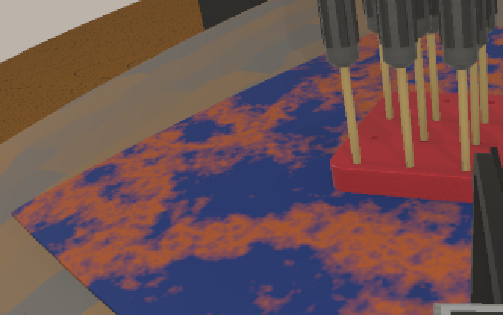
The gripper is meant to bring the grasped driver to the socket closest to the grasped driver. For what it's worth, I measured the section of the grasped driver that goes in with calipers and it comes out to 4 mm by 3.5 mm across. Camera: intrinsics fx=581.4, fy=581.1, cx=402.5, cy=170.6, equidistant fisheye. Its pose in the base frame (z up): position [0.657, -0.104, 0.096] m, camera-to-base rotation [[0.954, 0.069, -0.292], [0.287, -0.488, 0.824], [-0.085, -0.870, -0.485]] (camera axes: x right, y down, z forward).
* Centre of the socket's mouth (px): [424, 140]
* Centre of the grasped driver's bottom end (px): [424, 139]
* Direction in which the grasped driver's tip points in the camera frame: [0.08, 0.87, 0.49]
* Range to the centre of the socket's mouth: 29.0 cm
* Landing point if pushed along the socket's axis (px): [424, 141]
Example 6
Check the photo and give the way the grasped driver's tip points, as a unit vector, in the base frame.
[0.00, 0.00, -1.00]
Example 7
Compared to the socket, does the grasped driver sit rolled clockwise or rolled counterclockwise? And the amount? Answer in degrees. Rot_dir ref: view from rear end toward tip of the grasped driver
Hard to tell from this view: somewhere between 23° clockwise and 64° counterclockwise. I'd look again from closer, or from another side.
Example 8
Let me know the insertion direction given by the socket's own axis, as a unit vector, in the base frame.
[0.00, 0.00, -1.00]
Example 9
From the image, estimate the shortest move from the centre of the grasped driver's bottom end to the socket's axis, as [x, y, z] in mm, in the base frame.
[-0.5, 1.6, 0.0]
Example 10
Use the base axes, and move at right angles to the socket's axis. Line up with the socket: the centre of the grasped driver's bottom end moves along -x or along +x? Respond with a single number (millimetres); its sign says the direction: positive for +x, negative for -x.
-0.5
